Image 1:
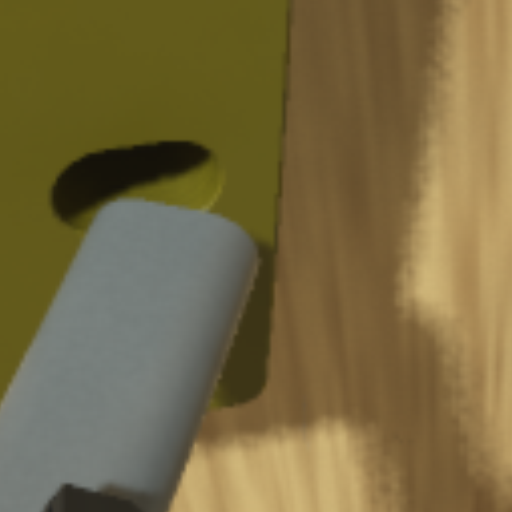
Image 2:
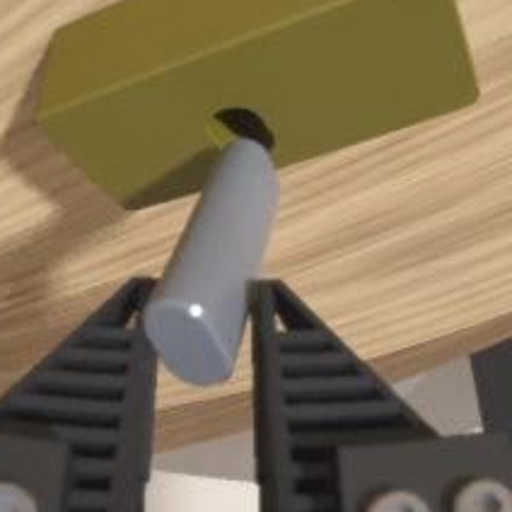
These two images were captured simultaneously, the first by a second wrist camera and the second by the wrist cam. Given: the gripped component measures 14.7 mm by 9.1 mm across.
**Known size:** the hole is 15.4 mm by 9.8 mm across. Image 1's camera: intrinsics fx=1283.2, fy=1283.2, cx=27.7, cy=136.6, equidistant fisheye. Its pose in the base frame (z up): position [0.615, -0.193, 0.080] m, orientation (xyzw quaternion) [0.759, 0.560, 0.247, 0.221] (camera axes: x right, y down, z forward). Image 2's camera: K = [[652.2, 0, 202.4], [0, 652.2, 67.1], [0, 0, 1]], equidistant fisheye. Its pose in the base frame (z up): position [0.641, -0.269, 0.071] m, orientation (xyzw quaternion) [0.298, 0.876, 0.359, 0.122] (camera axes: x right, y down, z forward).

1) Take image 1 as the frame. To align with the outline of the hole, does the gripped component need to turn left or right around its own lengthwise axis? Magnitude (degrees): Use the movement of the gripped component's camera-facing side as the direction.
right, 1°
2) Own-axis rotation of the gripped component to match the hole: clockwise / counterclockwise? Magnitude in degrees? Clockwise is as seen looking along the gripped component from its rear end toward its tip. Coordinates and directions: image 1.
clockwise, 1°
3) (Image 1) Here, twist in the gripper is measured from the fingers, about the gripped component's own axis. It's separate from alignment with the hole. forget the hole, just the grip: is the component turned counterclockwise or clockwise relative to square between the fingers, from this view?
counterclockwise
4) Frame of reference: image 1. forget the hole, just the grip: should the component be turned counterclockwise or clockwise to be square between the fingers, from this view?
clockwise
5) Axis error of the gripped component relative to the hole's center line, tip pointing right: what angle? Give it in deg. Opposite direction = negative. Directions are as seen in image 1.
28
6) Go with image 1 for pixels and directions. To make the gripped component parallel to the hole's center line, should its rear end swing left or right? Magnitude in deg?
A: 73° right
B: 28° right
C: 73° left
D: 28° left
B
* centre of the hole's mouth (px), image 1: x=137, y=190
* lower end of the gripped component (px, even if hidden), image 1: x=177, y=240
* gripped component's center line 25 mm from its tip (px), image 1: x=77, y=470
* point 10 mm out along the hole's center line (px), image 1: x=160, y=267
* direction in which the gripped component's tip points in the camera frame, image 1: [0.36, -0.61, 0.70]
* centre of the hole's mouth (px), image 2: x=241, y=135
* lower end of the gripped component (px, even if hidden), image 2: x=250, y=173
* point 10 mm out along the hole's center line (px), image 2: x=243, y=179
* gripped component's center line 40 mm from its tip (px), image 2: x=198, y=316
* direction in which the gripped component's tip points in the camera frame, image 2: [0.23, -0.31, 0.92]
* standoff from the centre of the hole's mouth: 7.8 mm
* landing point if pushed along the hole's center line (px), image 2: x=248, y=139
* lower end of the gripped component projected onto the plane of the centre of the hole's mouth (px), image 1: x=158, y=181
